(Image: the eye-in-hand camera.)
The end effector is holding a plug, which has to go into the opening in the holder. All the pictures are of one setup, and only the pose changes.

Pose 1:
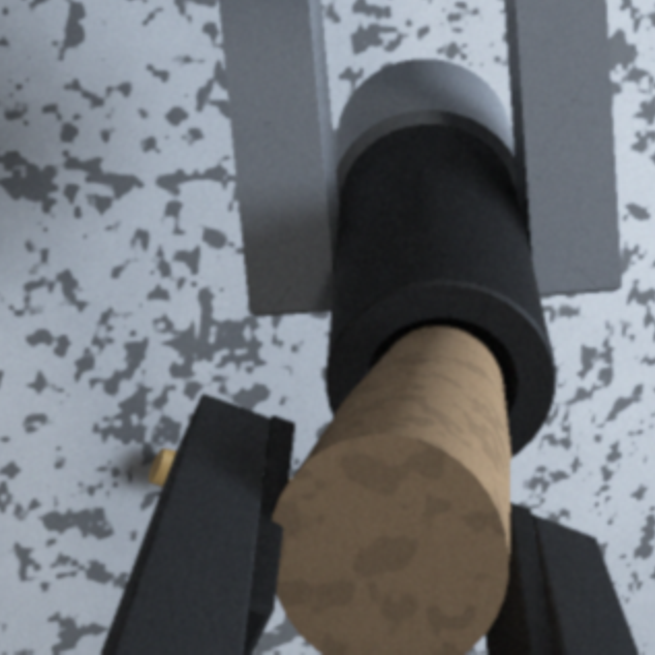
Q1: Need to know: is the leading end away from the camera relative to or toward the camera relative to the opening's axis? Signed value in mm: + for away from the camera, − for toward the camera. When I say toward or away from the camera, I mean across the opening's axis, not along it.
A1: -2.4
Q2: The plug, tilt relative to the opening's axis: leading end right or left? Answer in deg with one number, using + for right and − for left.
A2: 6
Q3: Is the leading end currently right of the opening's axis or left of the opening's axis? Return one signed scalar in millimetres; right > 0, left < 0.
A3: -0.2
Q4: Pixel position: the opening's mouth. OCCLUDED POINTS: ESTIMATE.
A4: (441, 385)

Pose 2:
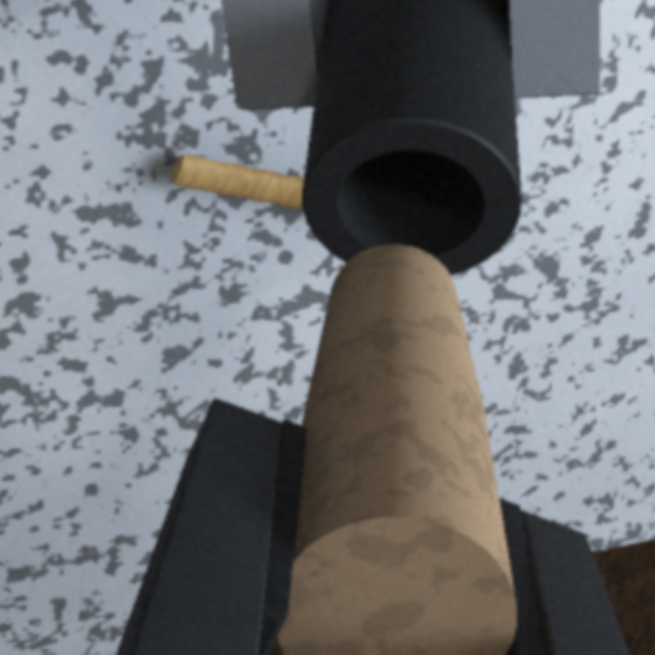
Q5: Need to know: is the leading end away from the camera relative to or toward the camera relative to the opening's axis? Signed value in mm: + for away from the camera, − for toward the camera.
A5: -0.8
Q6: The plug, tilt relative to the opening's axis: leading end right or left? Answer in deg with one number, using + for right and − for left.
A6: -2
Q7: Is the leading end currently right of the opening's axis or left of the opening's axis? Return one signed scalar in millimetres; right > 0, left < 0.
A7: -1.6
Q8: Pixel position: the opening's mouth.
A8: (411, 205)

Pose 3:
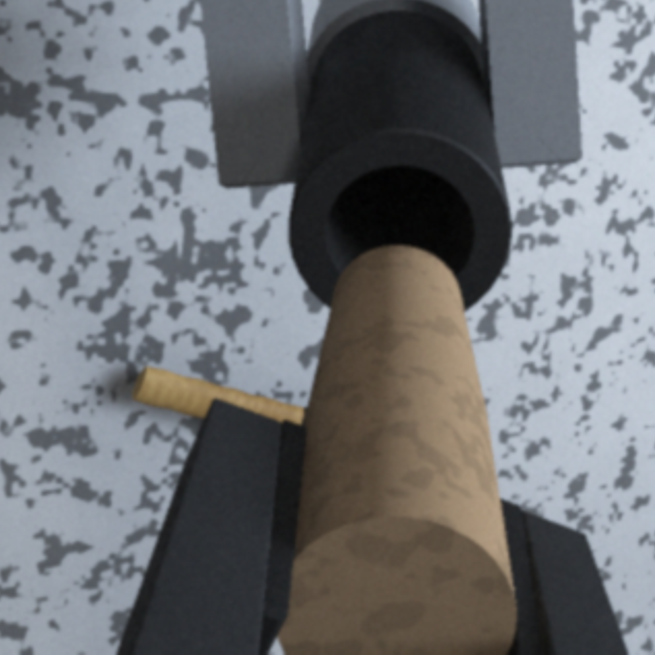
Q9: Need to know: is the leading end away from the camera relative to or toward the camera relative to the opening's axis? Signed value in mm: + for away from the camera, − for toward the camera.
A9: 2.2
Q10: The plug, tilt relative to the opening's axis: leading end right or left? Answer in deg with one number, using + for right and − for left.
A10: 1
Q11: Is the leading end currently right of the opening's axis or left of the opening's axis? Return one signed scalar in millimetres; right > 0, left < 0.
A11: -0.5
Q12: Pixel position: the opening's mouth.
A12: (400, 234)

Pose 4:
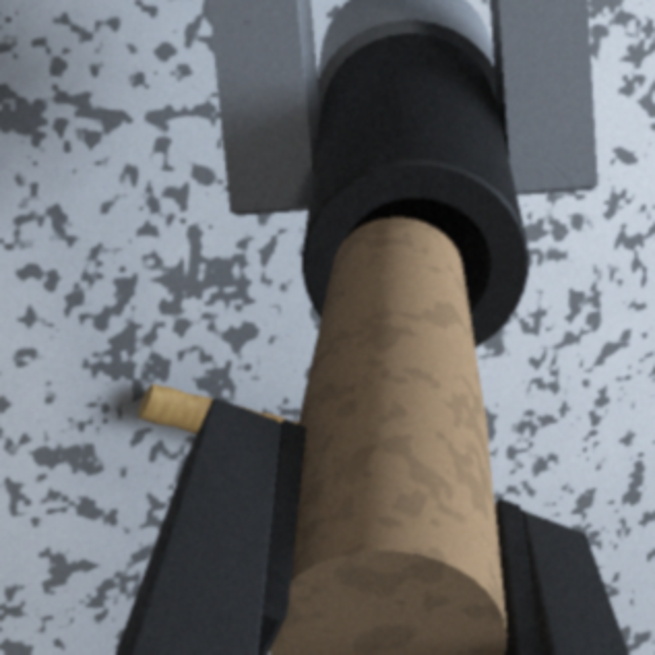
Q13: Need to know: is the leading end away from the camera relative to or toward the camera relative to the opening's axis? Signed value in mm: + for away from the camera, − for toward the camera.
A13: -4.4
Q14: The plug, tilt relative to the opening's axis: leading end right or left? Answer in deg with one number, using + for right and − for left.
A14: 2
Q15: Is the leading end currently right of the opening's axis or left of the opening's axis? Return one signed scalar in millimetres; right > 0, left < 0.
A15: -2.0
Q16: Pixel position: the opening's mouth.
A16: (415, 266)

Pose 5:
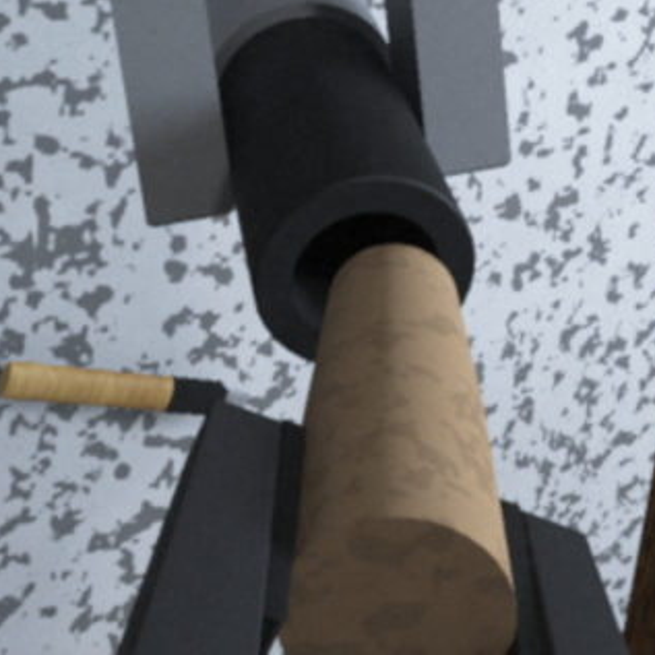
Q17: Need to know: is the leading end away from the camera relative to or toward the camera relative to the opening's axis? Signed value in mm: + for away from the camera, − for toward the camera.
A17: -2.2
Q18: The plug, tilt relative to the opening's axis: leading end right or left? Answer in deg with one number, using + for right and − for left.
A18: 10
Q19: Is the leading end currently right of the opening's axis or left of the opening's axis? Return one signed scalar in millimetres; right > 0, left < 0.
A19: 1.8
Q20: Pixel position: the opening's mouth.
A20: (366, 277)
